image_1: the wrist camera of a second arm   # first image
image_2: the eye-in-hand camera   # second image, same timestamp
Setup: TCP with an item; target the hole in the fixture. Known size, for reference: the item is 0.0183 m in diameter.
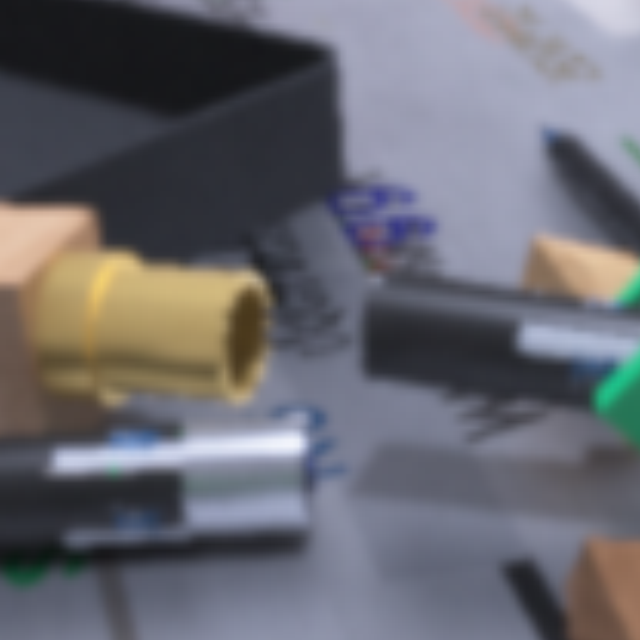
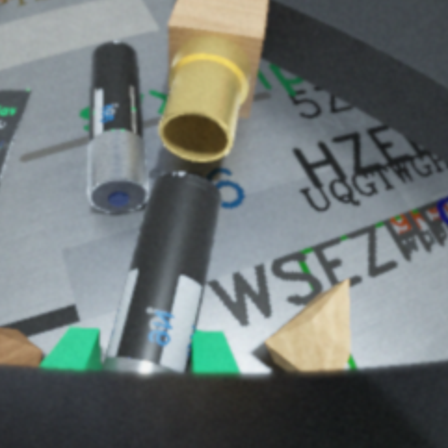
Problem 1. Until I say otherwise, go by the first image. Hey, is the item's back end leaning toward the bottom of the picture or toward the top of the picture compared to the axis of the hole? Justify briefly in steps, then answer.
Leading end at (374, 325)
30 mm back along its center line: (555, 350)
If it were straight, that would be at (555, 342)
The difference has a component of 7.7 px toward the bottom of the picture
At about 6.26 px/mm, that's 7.7 / 6.26 = 1.2 mm
Its back end leans asin(1.2 / 30) = 2° that way, so its leading end points toward the top of the picture
Answer: down
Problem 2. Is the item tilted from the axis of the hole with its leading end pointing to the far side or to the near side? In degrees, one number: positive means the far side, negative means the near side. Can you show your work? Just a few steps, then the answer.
If it were straight, the item would be seen about 73° from end-on
It's seen about 74° from end-on
Its back end leans 74 - 73 = 1° to the far side, so its leading end points to the near side
Answer: -1
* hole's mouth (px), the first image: (246, 338)
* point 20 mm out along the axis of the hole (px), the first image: (361, 348)
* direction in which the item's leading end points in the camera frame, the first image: [-0.96, -0.19, 0.23]
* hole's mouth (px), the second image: (195, 137)
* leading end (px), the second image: (187, 192)
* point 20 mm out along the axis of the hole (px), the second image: (181, 193)
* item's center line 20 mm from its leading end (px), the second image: (170, 262)
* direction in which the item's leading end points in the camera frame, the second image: [0.21, -0.86, 0.46]
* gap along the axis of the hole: 21.9 mm
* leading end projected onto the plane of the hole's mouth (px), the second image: (201, 130)
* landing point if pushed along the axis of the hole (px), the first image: (248, 314)
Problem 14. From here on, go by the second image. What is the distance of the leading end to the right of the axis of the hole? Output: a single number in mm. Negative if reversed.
1.4
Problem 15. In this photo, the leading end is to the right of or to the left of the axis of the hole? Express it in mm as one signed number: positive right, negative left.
1.4
